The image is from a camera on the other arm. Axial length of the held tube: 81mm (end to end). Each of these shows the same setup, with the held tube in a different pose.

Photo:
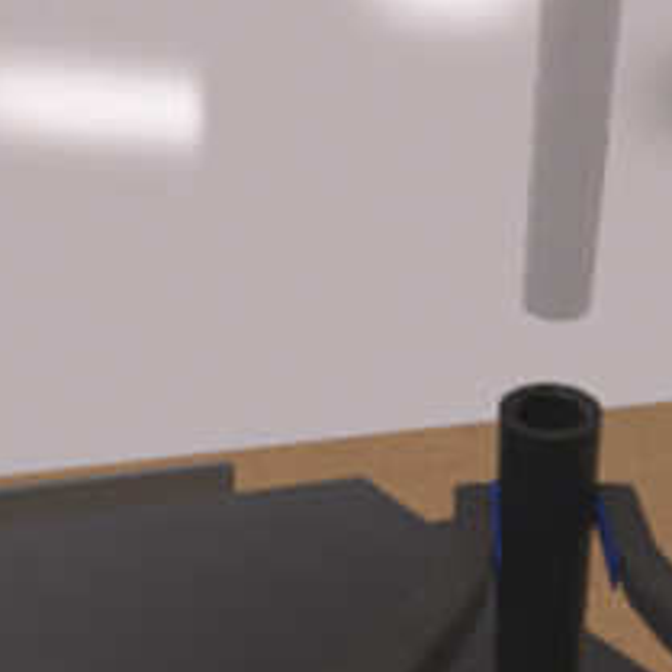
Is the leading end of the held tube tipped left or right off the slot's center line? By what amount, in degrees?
2° left
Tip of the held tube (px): [555, 308]
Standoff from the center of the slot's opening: 1.70 cm

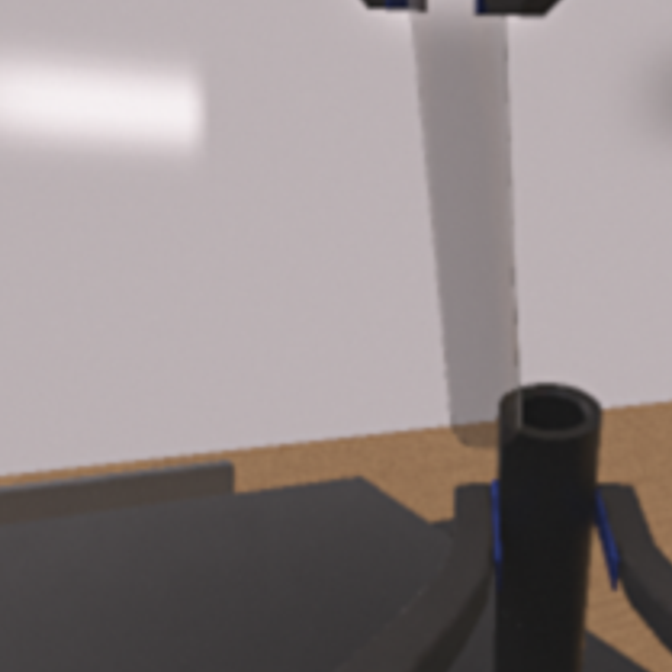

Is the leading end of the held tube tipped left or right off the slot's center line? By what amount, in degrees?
3° right
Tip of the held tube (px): [486, 427]
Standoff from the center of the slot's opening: 0.35 cm

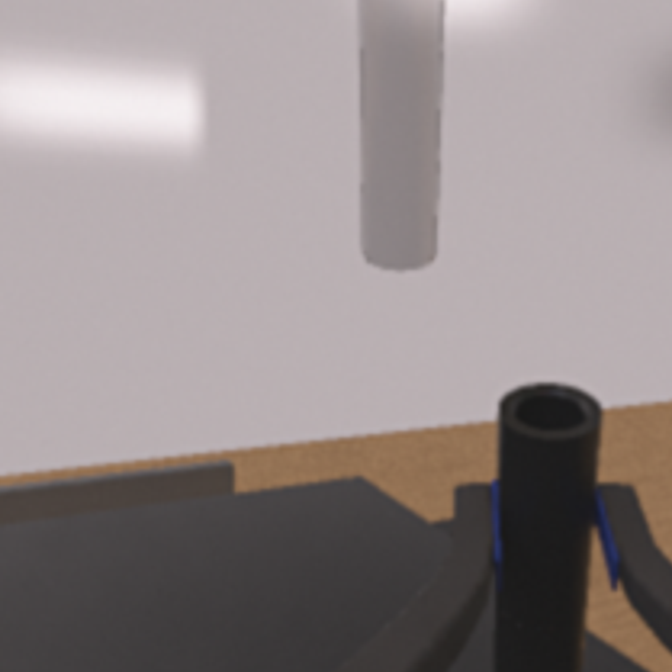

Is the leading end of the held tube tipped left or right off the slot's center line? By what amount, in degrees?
3° left
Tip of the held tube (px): [399, 257]
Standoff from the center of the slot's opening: 2.71 cm

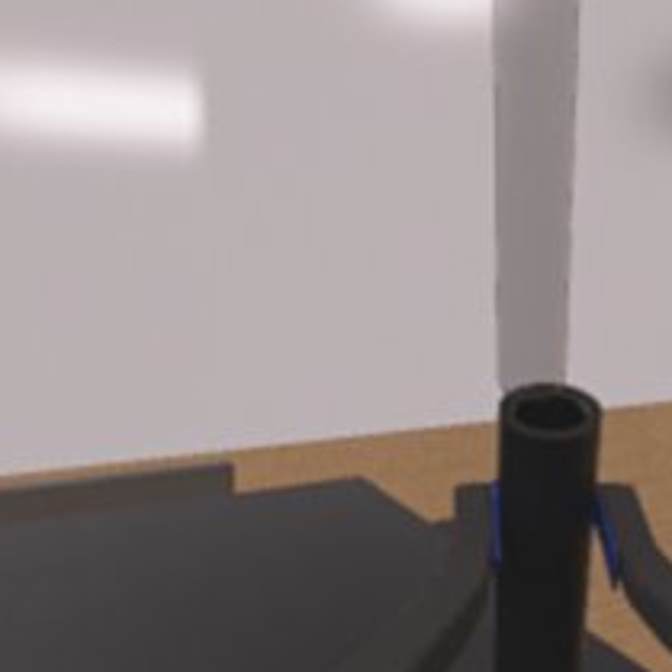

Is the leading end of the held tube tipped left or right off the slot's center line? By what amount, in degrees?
1° right
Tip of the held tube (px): [531, 383]
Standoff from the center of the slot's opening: 0.77 cm

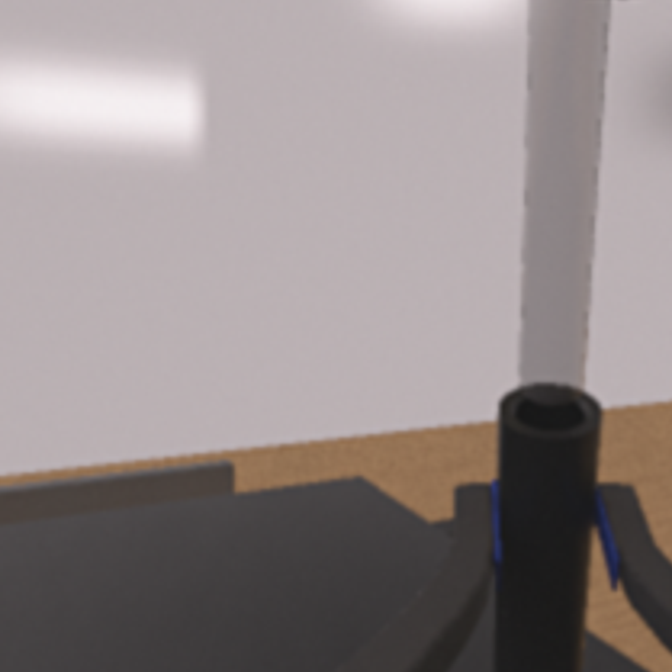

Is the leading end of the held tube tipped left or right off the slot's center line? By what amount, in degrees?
0°
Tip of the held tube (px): [551, 389]
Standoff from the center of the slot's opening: 0.35 cm

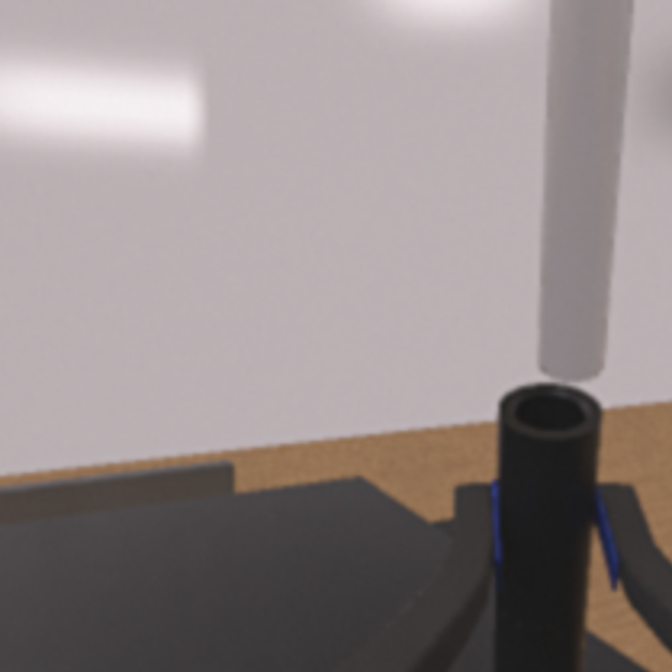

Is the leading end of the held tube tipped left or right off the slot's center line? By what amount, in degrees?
0°
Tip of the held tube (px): [570, 367]
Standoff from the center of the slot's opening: 0.86 cm

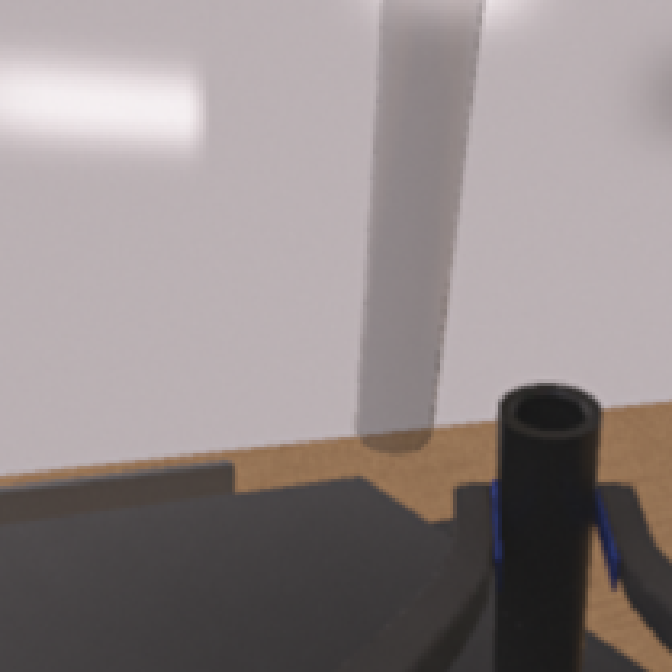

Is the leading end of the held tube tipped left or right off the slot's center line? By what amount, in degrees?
7° left
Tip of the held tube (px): [393, 432]
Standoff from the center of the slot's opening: 0.82 cm

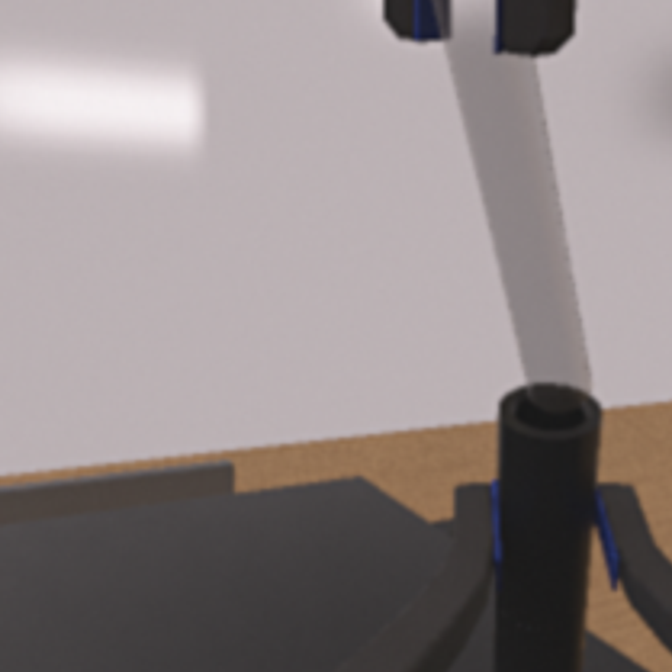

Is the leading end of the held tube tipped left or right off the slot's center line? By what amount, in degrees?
11° right
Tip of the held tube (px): [561, 392]
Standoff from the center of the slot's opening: 0.18 cm
